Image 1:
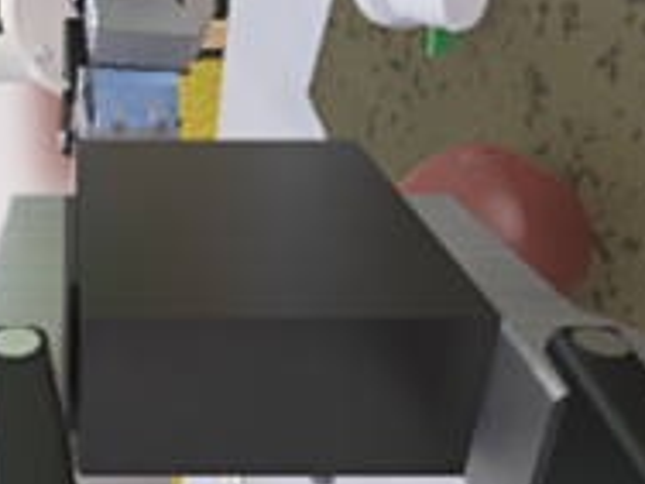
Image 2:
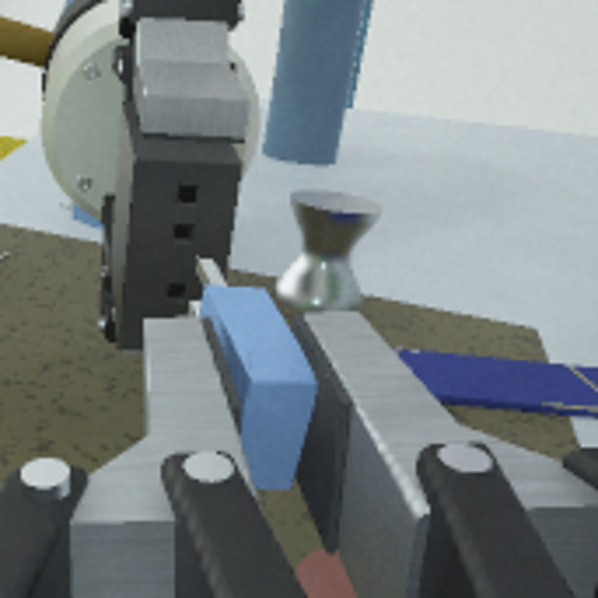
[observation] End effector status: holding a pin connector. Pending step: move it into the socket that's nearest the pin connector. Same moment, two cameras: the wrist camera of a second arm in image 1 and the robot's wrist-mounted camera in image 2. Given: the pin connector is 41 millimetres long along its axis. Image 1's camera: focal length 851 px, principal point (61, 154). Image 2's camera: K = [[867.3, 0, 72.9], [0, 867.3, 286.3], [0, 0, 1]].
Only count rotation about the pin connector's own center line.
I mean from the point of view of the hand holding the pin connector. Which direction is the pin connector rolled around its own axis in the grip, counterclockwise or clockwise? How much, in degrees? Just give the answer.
Clockwise, 8.1 degrees
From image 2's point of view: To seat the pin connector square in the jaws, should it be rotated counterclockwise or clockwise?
Counterclockwise
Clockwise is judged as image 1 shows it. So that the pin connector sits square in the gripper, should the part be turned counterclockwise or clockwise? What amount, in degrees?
Clockwise, 8.1 degrees
